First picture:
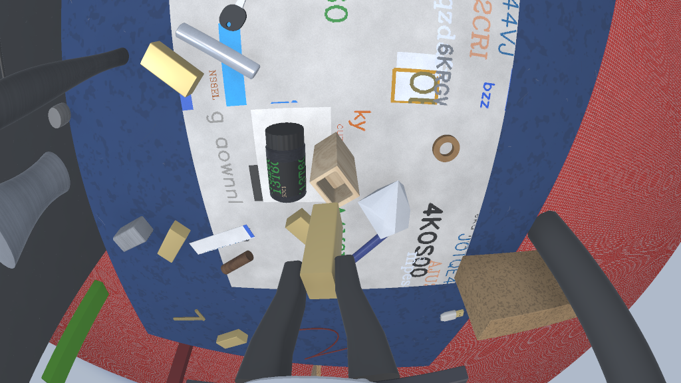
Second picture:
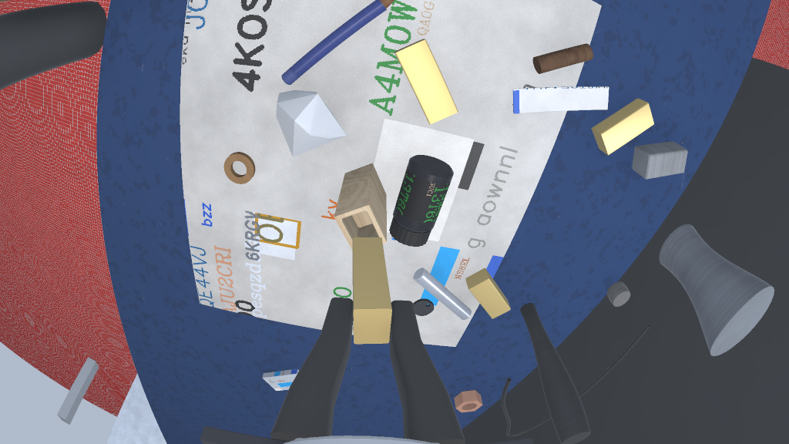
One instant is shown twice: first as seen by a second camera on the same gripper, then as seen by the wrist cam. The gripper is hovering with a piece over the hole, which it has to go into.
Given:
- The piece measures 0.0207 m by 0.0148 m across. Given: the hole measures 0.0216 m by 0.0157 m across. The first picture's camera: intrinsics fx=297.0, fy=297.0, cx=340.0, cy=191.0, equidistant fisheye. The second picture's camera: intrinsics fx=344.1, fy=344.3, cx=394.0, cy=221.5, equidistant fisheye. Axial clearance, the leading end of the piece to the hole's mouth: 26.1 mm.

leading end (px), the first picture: (328, 217)
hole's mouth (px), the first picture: (335, 189)
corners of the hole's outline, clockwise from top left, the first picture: (315, 183), (335, 171), (353, 195), (334, 205)
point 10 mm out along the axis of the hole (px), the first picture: (335, 197)
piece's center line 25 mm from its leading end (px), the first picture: (324, 247)
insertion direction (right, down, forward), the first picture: [-0.02, -0.53, 0.85]
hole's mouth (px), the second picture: (360, 230)
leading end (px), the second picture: (366, 254)
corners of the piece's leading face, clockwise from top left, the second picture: (352, 237), (382, 237), (380, 270), (352, 270)
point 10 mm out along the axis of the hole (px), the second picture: (359, 239)
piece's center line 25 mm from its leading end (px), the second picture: (369, 285)
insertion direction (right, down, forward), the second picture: [-0.02, -0.53, 0.85]
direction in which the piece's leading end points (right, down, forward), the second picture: [-0.10, -0.49, 0.86]
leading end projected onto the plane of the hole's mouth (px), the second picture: (368, 226)
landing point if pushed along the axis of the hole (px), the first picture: (328, 193)
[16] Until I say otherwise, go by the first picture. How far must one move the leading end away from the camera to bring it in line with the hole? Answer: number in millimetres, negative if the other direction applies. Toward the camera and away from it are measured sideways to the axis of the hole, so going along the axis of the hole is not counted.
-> -3
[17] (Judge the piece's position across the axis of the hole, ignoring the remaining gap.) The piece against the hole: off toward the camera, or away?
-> away
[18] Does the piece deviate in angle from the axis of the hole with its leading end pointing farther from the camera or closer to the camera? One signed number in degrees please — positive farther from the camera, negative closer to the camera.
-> -3.2
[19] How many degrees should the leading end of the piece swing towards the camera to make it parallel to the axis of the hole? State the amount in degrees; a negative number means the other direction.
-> -3.2
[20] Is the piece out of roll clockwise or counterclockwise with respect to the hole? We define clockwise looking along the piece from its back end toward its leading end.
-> clockwise
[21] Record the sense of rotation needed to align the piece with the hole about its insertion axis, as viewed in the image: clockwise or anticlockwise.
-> anticlockwise
